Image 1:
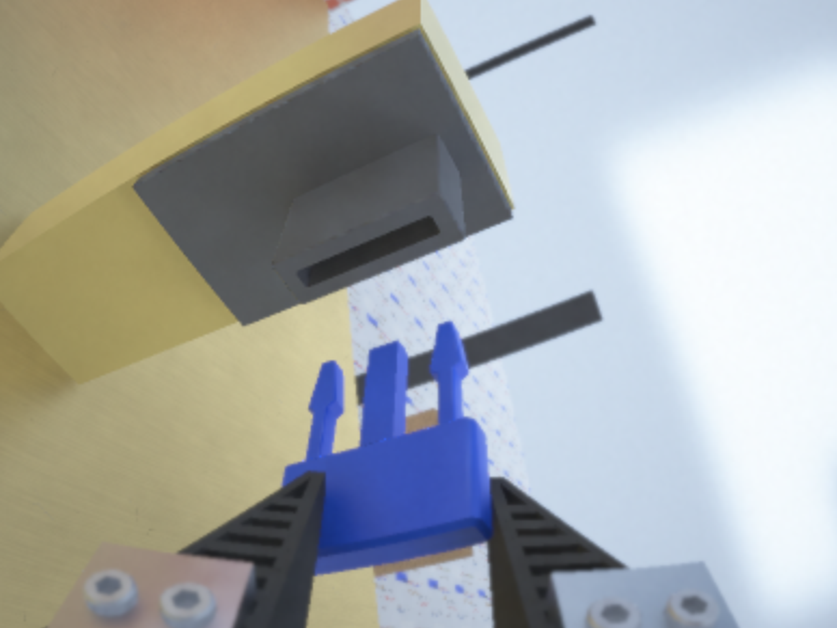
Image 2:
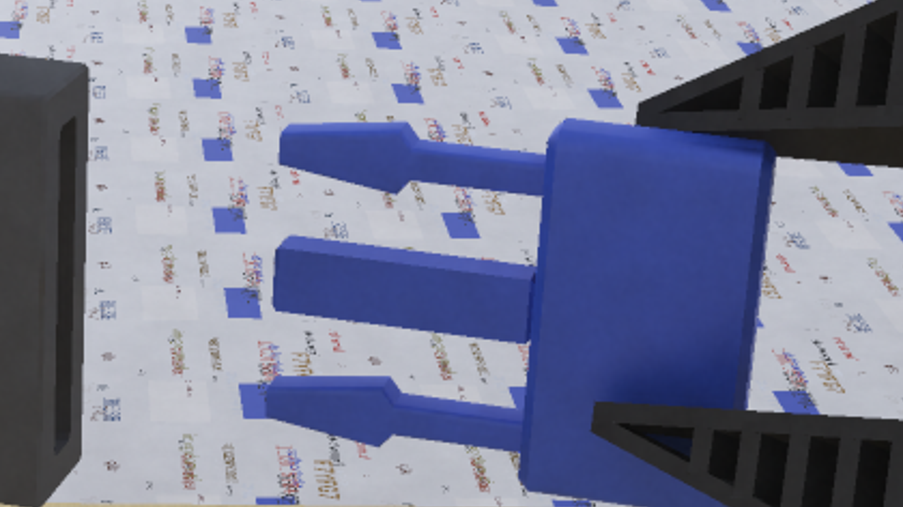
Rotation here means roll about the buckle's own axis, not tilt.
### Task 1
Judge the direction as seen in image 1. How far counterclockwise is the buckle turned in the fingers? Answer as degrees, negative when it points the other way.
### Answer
27
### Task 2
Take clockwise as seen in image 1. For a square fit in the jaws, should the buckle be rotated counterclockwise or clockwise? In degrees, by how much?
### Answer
clockwise, 27 degrees
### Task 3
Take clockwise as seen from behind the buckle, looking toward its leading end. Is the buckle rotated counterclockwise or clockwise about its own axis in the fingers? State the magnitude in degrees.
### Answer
counterclockwise, 27 degrees
